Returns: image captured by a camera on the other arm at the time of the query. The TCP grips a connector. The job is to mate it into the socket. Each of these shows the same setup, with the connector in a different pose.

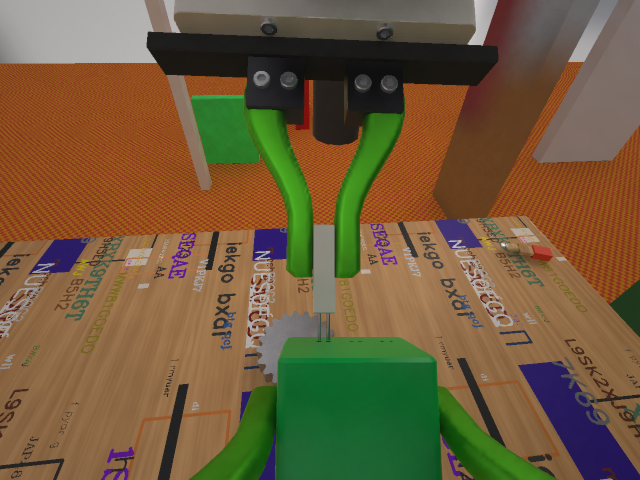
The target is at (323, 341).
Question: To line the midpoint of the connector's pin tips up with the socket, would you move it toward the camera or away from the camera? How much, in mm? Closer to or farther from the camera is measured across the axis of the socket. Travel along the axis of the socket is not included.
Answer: Toward, 0.1 mm
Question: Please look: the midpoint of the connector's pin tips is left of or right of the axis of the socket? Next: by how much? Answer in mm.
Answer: Right, 0.1 mm
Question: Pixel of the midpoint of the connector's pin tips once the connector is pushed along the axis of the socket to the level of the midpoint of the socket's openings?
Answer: (323, 341)
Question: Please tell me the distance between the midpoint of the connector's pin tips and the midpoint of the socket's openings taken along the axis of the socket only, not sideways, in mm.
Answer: 0.3 mm

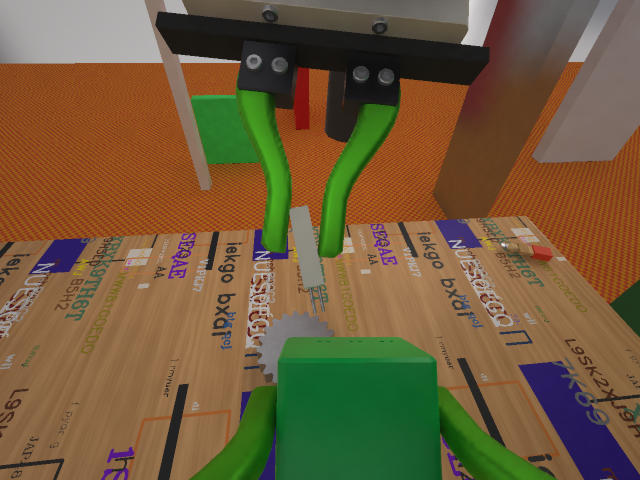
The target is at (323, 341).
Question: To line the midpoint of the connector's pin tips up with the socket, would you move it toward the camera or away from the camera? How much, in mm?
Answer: Toward, 2.6 mm
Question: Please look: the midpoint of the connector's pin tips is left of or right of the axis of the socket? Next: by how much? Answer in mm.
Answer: Left, 1.2 mm
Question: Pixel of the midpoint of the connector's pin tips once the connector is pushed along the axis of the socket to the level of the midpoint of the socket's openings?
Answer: (319, 339)
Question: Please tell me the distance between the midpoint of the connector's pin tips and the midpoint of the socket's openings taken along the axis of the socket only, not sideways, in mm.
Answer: 7.7 mm

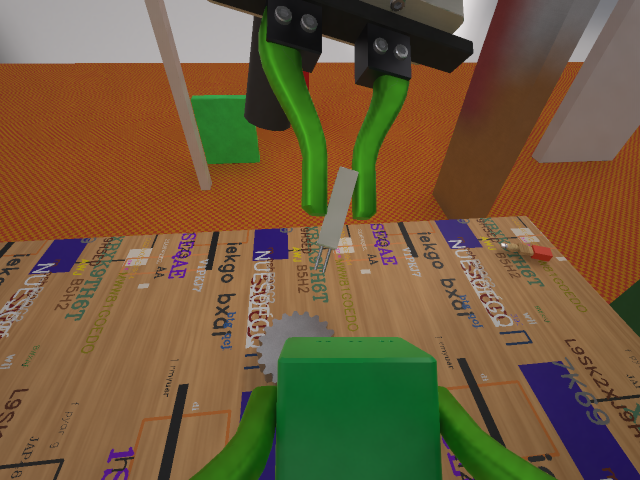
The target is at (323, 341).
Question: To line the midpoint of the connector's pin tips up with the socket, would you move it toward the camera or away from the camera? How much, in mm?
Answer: Toward, 1.9 mm
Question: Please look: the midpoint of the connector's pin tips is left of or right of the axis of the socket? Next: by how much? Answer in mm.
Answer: Left, 1.3 mm
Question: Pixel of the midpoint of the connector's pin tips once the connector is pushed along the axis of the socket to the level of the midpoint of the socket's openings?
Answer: (318, 340)
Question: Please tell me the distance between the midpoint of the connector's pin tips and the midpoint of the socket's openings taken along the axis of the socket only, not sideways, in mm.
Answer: 19.7 mm

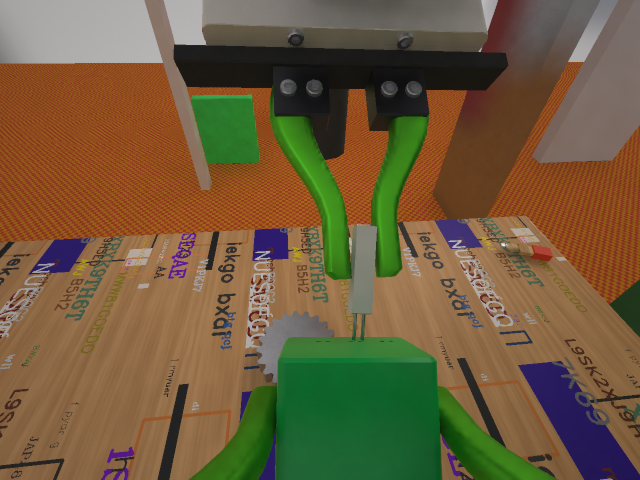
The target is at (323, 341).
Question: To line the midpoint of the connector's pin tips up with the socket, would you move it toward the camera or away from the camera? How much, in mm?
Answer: Toward, 1.7 mm
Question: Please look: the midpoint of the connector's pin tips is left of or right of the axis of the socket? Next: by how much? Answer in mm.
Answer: Right, 9.7 mm
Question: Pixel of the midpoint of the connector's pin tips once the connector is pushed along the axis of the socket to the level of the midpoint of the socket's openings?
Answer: (358, 340)
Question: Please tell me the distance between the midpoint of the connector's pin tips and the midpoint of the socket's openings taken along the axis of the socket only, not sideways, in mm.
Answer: 0.3 mm

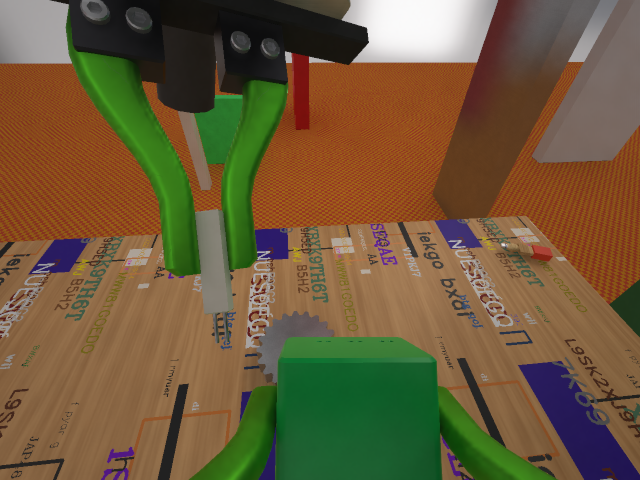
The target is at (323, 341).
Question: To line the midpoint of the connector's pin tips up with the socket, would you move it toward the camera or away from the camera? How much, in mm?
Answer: Away, 6.9 mm
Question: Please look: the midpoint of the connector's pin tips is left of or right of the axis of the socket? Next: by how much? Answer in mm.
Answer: Left, 26.3 mm
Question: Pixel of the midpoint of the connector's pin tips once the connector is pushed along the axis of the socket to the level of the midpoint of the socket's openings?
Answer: (222, 348)
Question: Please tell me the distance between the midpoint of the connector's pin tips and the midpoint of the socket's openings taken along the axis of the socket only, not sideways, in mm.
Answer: 1.6 mm

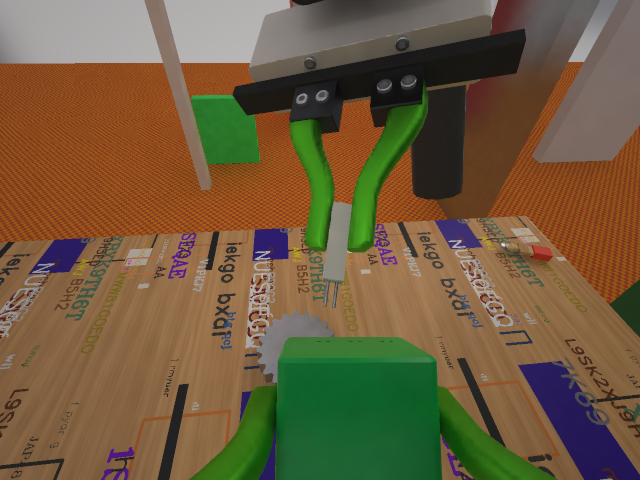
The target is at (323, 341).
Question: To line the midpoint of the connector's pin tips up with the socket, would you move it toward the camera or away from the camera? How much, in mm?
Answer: Away, 0.4 mm
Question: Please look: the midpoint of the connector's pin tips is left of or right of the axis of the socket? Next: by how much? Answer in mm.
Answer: Right, 1.6 mm
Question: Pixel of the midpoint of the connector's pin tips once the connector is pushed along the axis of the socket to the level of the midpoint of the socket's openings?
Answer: (329, 341)
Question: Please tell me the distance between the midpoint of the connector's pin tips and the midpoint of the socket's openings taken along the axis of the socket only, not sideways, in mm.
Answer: 9.4 mm

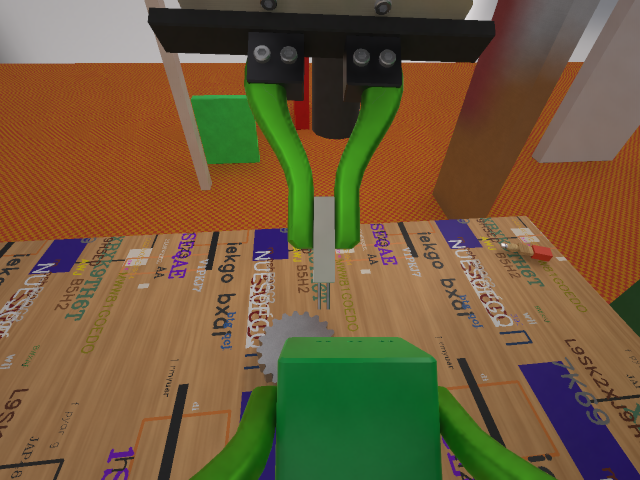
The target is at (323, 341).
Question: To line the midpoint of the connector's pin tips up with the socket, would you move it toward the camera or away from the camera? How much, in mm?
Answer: 0.0 mm
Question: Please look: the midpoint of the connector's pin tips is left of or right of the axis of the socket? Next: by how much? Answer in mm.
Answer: 0.0 mm
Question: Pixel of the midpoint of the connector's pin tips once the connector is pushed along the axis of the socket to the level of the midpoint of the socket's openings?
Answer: (323, 341)
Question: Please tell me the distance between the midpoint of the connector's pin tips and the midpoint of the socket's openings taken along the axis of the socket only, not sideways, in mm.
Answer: 8.8 mm
